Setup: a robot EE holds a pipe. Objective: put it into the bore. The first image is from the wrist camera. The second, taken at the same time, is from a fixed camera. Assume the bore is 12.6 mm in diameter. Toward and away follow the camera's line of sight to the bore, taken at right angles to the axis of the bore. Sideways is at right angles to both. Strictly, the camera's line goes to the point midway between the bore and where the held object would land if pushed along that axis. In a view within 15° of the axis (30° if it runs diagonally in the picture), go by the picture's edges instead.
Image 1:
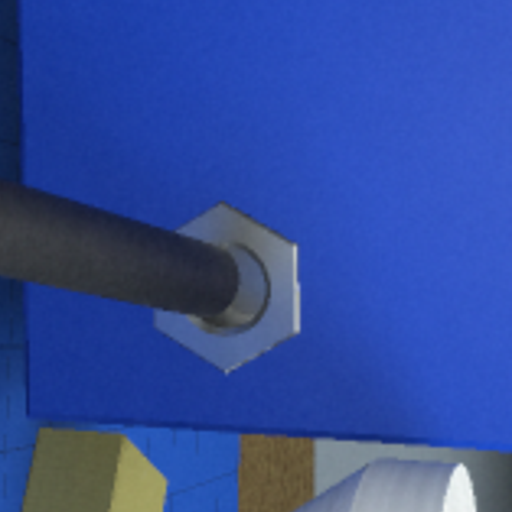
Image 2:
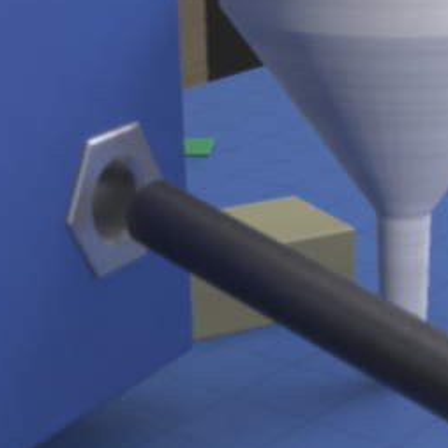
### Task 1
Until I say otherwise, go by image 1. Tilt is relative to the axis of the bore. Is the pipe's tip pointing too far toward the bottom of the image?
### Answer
Yes
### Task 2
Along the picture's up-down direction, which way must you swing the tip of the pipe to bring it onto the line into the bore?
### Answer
Upward
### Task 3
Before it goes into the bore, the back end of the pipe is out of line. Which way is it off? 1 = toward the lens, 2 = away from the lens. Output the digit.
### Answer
2
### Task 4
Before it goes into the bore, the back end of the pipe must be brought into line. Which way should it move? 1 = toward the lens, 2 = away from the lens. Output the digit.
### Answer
1
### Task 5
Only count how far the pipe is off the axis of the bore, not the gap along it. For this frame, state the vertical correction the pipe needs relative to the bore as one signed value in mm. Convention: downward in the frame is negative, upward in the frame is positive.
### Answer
-2 mm
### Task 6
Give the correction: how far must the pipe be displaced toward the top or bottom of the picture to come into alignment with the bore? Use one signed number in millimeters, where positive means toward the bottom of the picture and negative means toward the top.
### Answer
+2 mm
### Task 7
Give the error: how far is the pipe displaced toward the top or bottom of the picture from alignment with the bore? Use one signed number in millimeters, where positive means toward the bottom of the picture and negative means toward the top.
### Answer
-2 mm
